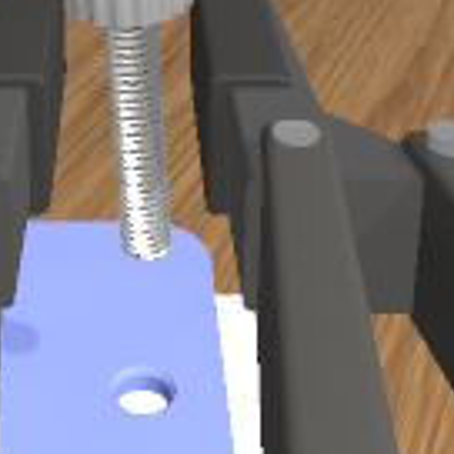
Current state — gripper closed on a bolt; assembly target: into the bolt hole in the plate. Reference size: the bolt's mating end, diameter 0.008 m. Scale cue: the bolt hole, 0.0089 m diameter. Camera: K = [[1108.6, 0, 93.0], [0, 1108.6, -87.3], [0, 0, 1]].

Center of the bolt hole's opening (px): [142, 388]
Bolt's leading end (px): [146, 244]
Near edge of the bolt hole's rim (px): [142, 408]
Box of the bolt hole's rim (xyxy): [115, 369, 169, 408]
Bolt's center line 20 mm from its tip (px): [138, 135]
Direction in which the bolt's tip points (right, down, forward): [0.08, 0.92, 0.38]
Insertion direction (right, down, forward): [0.01, 0.95, 0.31]
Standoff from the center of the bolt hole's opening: 27 mm
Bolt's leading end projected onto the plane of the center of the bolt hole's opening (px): [145, 384]
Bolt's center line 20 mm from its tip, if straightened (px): [147, 130]

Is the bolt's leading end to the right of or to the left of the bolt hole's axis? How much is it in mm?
1 mm right

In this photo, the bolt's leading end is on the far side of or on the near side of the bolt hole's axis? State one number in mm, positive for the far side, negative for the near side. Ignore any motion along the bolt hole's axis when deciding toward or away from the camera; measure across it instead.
1

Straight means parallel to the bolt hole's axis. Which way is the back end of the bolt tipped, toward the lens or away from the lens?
Toward the lens

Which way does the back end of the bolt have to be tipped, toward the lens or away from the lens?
Away from the lens

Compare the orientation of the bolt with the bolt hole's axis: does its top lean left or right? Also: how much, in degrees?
3 deg left

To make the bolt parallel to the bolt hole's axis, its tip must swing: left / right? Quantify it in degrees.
3 deg left
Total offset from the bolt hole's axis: 1 mm
